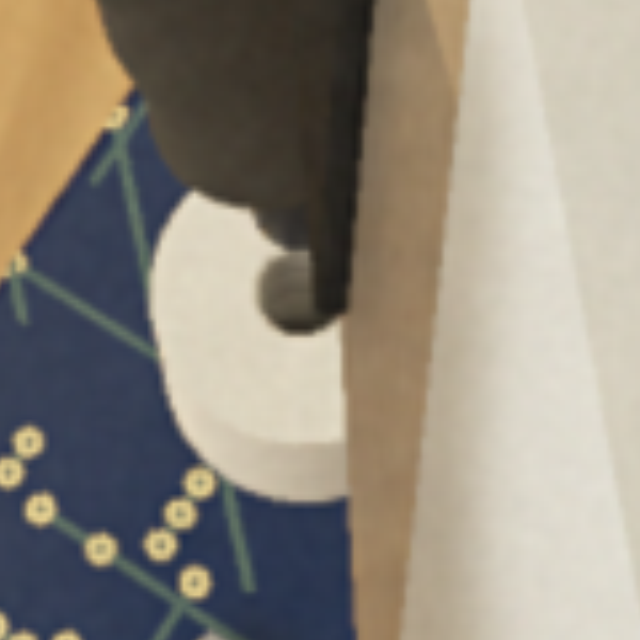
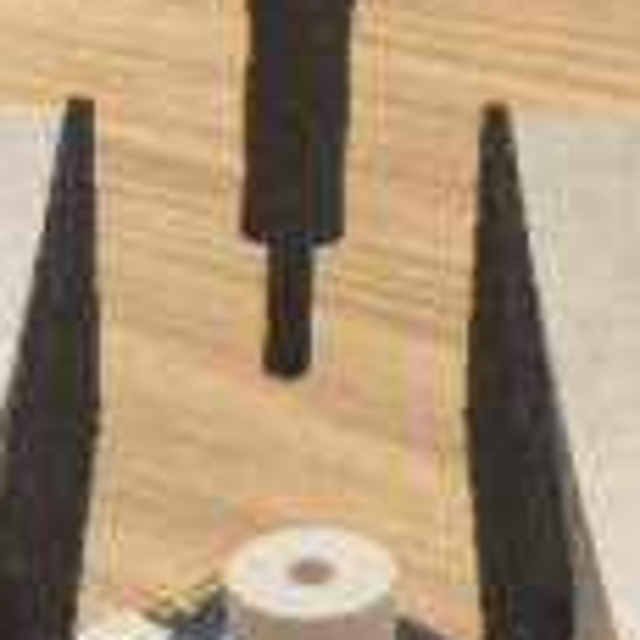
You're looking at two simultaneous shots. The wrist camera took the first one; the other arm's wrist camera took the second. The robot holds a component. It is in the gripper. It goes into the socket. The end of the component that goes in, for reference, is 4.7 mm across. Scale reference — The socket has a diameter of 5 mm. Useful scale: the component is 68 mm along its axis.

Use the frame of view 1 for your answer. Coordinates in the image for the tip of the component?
[300, 206]
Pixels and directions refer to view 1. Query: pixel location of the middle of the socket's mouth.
[301, 291]
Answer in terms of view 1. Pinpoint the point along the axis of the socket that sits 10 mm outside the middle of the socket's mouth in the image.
[300, 240]
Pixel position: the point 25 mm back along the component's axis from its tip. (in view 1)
[228, 7]
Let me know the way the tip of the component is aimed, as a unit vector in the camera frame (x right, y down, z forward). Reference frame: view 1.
[0.18, 0.48, 0.86]
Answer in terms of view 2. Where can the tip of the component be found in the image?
[285, 371]
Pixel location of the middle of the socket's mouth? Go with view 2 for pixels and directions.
[310, 571]
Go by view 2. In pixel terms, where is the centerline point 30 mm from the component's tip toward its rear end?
[297, 74]
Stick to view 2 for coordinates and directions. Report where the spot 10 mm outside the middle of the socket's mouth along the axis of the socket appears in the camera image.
[309, 486]
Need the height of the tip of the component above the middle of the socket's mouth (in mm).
22.8 mm
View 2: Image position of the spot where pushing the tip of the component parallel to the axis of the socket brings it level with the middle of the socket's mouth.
[290, 570]
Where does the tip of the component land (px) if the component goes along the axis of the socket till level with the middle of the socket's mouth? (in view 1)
[303, 328]
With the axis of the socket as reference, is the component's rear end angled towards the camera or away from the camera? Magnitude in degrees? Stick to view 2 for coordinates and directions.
away, 6 deg
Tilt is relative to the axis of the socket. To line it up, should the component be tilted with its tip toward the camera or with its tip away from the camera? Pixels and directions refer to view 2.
Tilt it 6° with its tip away from the camera.
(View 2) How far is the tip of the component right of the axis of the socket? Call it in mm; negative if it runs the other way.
-2.1
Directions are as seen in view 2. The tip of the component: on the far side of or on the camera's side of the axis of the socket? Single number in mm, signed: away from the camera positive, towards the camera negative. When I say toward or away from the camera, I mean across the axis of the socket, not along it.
0.4
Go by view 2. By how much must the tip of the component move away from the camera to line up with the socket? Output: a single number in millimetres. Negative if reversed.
-0.4
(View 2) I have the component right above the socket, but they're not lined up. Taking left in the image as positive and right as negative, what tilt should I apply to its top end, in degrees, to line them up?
3°
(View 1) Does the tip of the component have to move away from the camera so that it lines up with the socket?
yes
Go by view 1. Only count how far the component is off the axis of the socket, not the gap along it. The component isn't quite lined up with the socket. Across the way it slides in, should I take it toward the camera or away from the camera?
away
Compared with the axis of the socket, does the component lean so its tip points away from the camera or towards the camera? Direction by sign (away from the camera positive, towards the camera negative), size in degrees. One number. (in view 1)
-2
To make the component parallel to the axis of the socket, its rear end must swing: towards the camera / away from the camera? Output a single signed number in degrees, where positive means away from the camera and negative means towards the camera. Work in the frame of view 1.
-2
